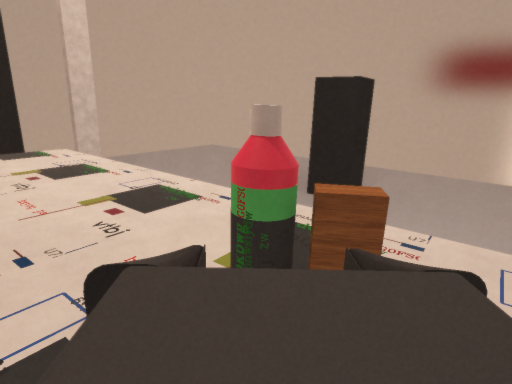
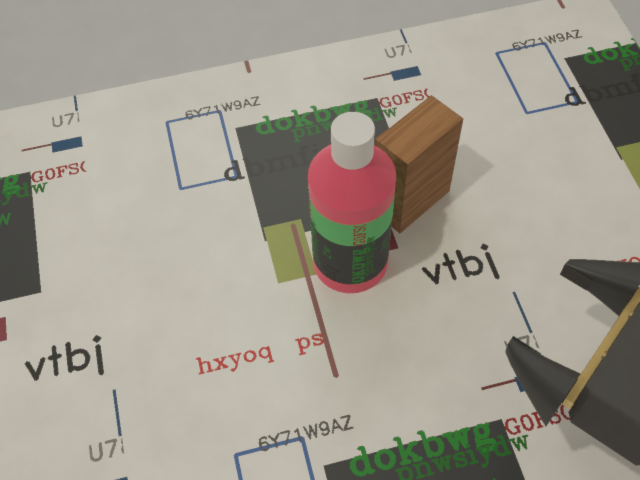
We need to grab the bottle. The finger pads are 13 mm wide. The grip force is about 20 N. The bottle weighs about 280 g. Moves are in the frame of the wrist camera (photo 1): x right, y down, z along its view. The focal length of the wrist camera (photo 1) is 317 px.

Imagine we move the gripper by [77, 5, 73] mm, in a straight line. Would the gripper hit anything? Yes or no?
No

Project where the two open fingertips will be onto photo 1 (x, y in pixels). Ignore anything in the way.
[334, 243] and [426, 245]

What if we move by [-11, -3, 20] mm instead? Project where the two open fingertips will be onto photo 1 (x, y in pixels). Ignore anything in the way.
[190, 243] and [312, 246]

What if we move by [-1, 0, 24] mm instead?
[211, 248] and [331, 251]

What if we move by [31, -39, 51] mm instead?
[268, 177] and [371, 179]

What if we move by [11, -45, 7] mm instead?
[231, 161] and [363, 164]

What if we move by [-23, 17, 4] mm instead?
[157, 292] and [292, 295]

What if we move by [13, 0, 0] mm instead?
[234, 257] and [372, 260]

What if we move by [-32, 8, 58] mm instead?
[170, 251] and [269, 253]
